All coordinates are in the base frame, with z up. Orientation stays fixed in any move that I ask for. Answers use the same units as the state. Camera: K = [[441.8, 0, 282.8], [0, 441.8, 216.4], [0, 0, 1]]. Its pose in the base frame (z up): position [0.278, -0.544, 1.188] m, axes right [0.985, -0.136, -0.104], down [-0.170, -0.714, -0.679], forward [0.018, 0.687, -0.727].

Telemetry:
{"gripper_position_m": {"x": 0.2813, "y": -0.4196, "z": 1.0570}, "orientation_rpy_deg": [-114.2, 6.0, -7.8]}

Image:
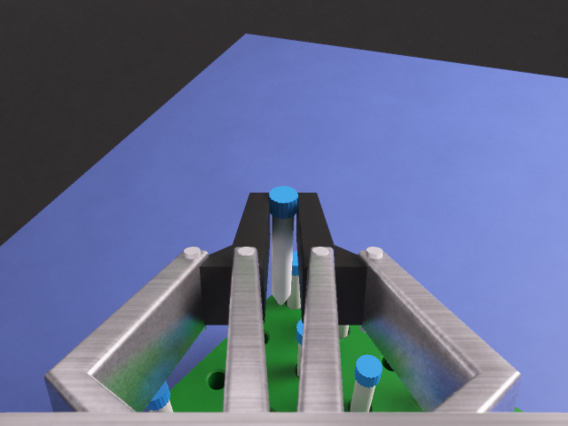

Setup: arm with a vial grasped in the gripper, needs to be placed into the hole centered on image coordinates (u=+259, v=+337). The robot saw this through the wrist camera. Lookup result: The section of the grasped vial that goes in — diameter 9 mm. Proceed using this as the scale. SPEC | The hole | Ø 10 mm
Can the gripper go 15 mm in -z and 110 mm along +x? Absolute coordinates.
{"x": 0.3913, "y": -0.4196, "z": 1.0420}
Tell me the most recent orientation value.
[-114.2, 6.0, -7.8]
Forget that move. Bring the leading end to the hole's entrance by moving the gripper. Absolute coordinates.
{"x": 0.2655, "y": -0.4140, "z": 1.0180}
